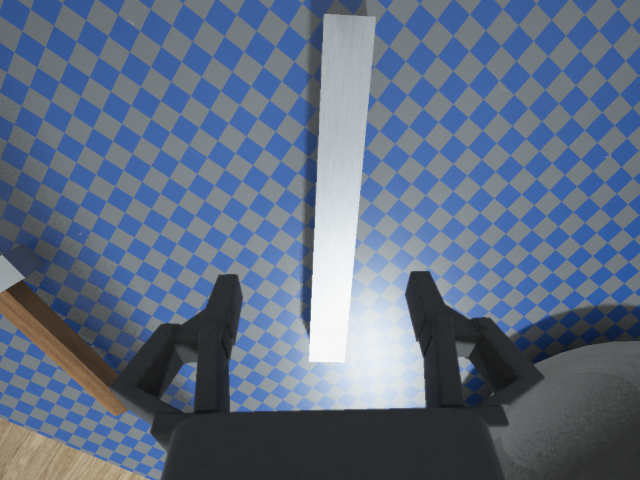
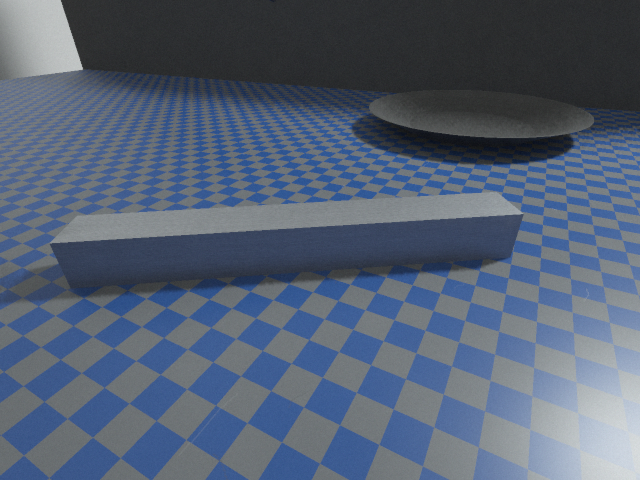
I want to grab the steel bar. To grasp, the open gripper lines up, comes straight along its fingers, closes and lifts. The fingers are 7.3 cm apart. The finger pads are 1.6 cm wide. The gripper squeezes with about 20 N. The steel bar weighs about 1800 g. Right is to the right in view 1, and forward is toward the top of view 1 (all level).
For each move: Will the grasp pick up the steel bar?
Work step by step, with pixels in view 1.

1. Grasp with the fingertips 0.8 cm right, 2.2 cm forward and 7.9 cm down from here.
Open fingertips: [274, 189] and [392, 187]
Their height above the table: 5.7 cm
Way in: clear.
Between the pads: nothing. They close 2.6 cm short of it.
Answer: No
